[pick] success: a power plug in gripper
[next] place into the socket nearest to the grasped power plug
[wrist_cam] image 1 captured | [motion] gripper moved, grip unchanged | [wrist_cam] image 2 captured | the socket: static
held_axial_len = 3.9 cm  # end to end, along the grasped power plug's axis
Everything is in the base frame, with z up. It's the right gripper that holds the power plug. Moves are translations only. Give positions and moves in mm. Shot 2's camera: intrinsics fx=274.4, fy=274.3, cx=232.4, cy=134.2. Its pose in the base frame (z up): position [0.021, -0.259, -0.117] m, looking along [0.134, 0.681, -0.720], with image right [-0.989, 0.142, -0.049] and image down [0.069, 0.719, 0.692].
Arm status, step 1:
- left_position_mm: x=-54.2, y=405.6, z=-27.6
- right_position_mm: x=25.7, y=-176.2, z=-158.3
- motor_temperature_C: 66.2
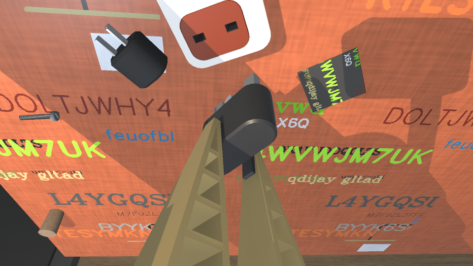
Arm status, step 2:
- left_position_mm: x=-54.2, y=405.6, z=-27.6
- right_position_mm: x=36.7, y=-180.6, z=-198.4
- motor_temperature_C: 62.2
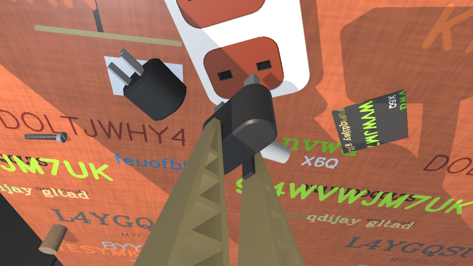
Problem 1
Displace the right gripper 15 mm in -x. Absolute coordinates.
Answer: x=21.7, y=-180.6, z=-198.4
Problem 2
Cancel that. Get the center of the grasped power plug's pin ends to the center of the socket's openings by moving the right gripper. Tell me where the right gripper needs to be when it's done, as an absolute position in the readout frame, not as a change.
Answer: x=33.0, y=-180.1, z=-219.6
